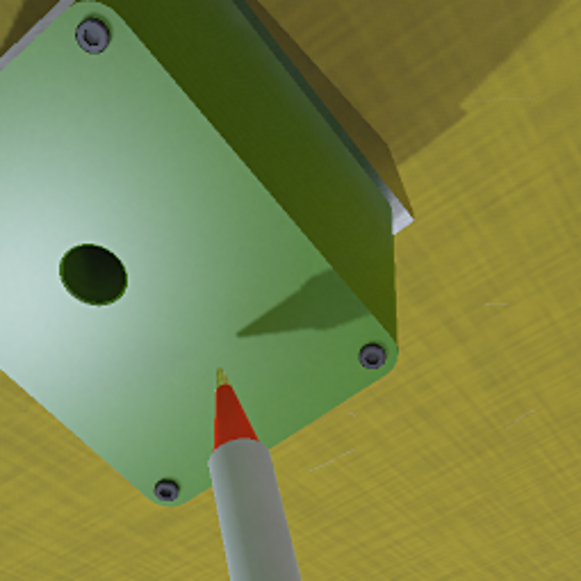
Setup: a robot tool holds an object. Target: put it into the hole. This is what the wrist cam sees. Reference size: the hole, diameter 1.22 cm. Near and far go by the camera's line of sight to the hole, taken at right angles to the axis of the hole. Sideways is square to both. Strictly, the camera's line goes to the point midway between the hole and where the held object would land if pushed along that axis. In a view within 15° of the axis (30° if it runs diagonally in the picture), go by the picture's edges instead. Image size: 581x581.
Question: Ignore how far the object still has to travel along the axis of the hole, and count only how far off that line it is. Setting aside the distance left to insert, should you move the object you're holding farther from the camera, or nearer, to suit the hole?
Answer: Nearer
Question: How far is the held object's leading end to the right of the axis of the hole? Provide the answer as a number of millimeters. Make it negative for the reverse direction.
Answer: 28
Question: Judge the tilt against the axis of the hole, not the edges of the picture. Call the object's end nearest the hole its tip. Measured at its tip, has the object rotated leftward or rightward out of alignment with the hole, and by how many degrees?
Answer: Leftward, 18°
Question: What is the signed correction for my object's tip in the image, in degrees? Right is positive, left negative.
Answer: 18°
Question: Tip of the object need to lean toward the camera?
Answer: No
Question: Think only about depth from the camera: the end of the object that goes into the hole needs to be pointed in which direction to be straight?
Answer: Away from the camera
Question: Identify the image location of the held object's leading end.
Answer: [219, 369]
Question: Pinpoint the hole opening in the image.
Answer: [93, 275]
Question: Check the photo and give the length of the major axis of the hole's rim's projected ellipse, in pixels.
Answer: 66
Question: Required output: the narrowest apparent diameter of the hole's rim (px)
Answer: 54
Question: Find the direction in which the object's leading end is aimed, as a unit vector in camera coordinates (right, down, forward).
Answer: [-0.24, -0.72, 0.65]
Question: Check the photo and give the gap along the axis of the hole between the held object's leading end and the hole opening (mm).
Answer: 7
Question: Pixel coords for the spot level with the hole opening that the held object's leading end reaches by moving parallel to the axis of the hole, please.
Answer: [224, 350]
